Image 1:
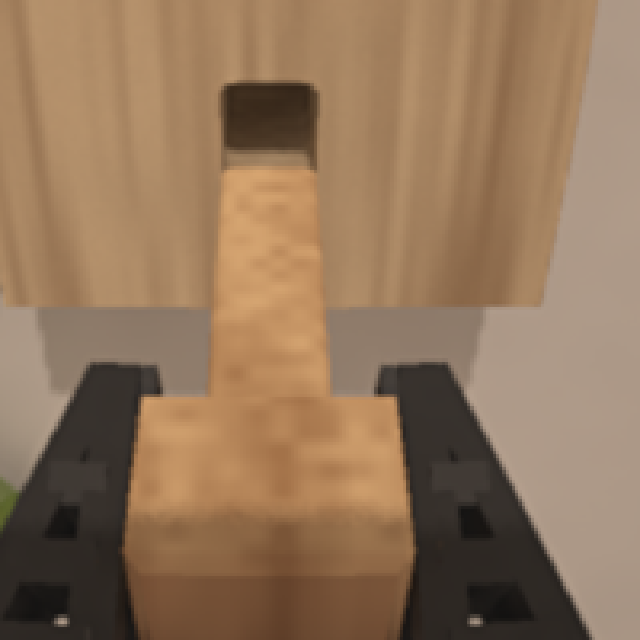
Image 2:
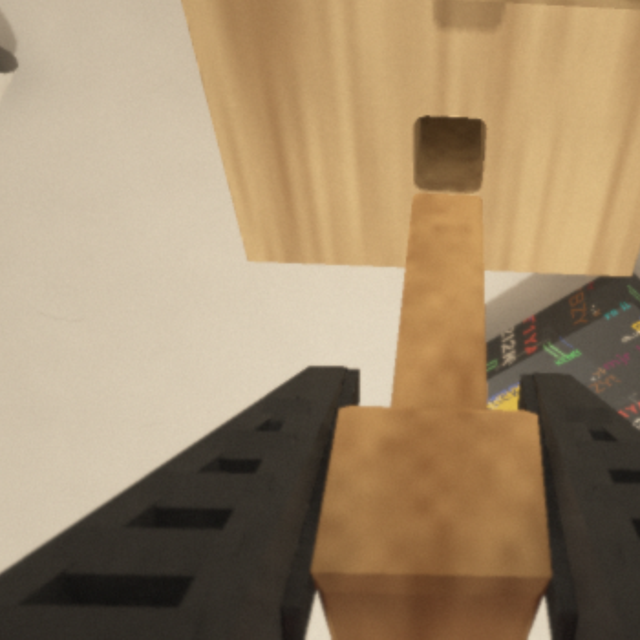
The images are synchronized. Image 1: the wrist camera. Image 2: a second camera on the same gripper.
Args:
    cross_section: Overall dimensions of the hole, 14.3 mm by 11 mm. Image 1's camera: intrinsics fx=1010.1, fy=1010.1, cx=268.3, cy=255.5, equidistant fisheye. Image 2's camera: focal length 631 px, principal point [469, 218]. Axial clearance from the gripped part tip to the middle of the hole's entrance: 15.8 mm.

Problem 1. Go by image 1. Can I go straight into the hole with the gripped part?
Yes. It's lined up and straight, so slide it straight in.
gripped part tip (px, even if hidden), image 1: [268, 216]
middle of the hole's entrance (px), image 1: [268, 138]
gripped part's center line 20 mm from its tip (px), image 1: [268, 350]
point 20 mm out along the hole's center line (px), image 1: [268, 242]
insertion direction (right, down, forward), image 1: [0.00, -0.60, 0.80]
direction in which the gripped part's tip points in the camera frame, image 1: [0.00, -0.60, 0.80]
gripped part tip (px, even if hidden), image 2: [446, 224]
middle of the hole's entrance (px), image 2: [449, 156]
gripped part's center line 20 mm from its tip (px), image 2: [441, 341]
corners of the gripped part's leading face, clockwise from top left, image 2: [419, 193], [475, 196], [471, 253], [419, 251]
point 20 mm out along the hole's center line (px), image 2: [445, 244]
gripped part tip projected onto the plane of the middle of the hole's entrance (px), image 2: [449, 157]
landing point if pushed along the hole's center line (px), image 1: [268, 136]
